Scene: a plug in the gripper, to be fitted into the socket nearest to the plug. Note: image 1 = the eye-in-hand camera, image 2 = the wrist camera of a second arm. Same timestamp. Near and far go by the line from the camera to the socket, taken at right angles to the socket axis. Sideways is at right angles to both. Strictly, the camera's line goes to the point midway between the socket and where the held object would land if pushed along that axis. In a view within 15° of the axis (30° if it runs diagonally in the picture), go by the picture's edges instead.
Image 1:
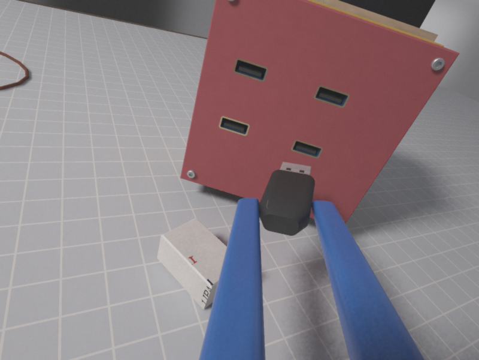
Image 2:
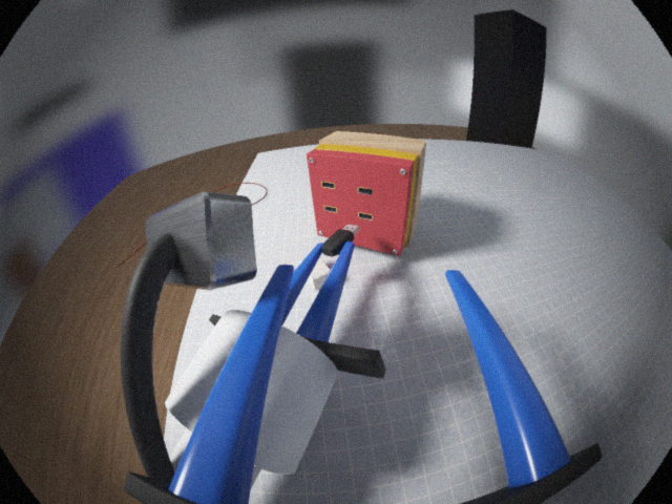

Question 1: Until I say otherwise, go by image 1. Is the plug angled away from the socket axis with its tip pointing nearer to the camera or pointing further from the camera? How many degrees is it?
Further, 3.9 degrees
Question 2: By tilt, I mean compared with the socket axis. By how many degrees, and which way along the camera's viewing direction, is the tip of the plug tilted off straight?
3.9° away from the camera
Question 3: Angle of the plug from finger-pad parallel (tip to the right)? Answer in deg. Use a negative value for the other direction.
15.2
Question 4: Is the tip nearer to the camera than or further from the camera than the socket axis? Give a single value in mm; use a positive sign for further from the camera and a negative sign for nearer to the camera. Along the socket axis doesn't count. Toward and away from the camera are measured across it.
0.2
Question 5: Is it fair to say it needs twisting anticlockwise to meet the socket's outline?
No
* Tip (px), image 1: [296, 168]
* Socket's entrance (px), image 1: [306, 149]
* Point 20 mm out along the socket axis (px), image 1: [310, 171]
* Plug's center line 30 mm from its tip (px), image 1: [284, 209]
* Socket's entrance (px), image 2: [365, 216]
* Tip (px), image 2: [353, 227]
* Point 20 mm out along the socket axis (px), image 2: [357, 228]
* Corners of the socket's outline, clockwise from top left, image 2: [358, 212], [371, 215], [371, 219], [358, 217]
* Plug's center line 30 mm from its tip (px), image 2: [333, 246]
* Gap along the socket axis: 15.9 mm
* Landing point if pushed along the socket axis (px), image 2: [360, 217]
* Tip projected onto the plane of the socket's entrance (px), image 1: [295, 150]
